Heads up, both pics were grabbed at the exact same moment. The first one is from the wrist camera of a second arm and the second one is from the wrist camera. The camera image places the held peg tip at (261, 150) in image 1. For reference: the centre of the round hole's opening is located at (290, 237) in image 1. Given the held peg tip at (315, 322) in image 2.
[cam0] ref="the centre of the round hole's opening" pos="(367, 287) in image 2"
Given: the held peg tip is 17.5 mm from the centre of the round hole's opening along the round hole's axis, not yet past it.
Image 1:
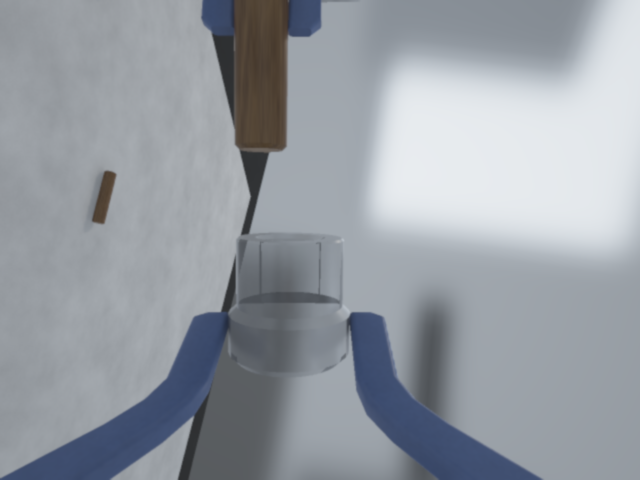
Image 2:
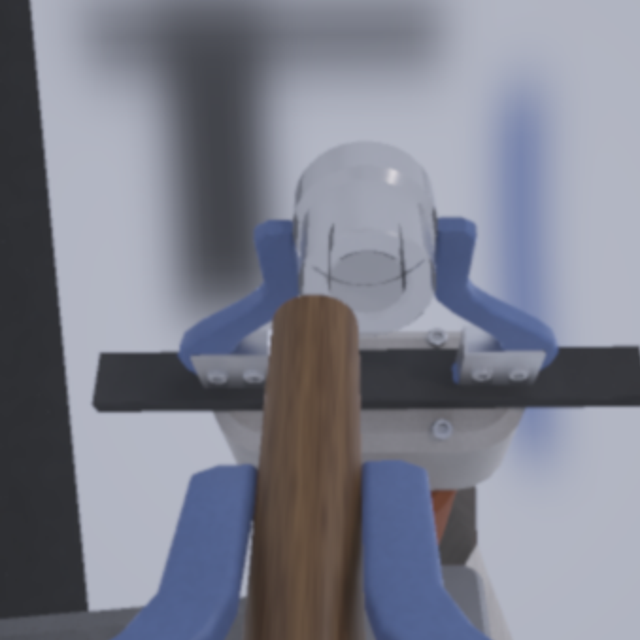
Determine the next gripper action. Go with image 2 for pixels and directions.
Move the held peg 7 mm to the right and 9 mm away from the viewer. Then slide it straight in.
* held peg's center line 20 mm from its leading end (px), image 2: (310, 444)
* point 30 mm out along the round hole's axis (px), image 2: (373, 442)
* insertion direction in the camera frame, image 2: [-0.01, -0.67, 0.74]
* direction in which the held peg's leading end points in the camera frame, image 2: [-0.01, -0.67, 0.74]
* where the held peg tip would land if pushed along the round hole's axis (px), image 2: (318, 240)
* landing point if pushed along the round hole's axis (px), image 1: (260, 232)
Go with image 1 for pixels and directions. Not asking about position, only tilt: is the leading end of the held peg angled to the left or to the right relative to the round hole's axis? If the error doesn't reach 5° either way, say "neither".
neither
